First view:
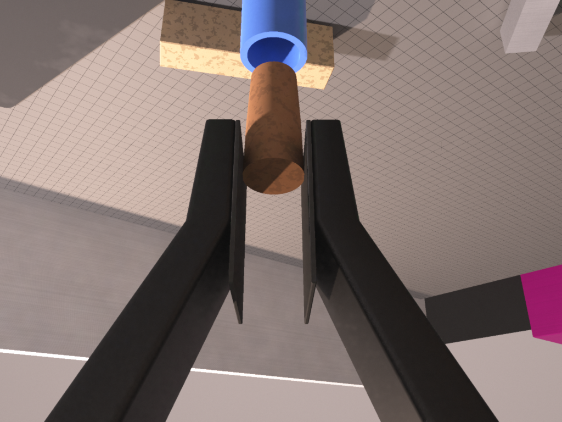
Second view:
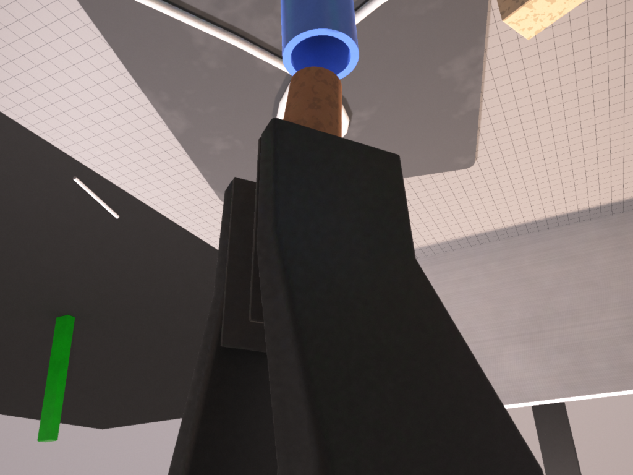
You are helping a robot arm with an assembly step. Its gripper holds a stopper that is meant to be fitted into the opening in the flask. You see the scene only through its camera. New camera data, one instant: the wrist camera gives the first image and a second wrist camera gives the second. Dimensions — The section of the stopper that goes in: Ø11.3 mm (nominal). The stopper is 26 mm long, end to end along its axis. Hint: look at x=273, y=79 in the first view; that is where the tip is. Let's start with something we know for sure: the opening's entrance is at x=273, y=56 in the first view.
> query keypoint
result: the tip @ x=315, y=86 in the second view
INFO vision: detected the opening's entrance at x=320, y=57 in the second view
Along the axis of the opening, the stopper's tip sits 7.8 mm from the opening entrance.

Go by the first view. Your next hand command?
Tilt the stopper's tail end 8° farther from the camera, pivoting on its tip. Move the stopper 2 mm farther from the camera. Then slide it straight in.
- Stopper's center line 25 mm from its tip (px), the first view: x=273, y=170
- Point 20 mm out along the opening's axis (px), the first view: x=273, y=130
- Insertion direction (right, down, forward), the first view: [0.00, -0.91, 0.42]
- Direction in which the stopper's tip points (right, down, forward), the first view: [-0.01, -0.85, 0.53]
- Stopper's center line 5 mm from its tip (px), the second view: x=314, y=105
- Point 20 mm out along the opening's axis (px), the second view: x=326, y=139
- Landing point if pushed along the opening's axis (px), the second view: x=313, y=55
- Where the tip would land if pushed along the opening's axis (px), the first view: x=274, y=51
